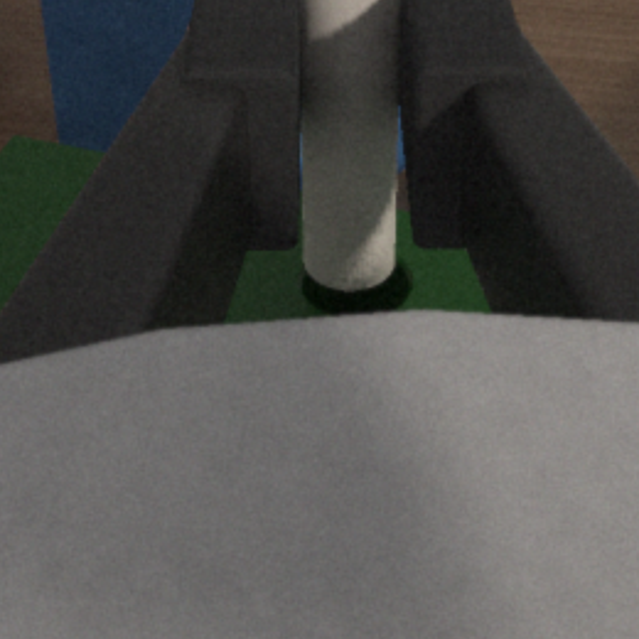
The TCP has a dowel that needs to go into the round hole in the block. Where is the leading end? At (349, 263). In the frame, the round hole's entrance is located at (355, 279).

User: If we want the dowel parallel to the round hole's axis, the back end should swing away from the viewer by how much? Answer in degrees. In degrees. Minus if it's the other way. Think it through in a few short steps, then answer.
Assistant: If it were straight, the dowel would be seen about 49° from end-on
It's seen about 49° from end-on
Its back end leans 49 - 49 = 0°
=> 0

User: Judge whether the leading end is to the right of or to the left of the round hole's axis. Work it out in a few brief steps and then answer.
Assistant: Leading end at (349, 263), round hole at (355, 279)
Gap along the axis ≈ 2.2 mm
Pushed straight in, it lands at (349, 278)
Its miss has a component of 6.7 px to the left
Scale that way ≈ 8.99 px/mm
Offset = 6.7 / 8.99 = 0.7 mm
=> left
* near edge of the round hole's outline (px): (355, 317)
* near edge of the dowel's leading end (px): (348, 290)
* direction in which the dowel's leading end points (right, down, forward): [0.02, 0.86, 0.52]
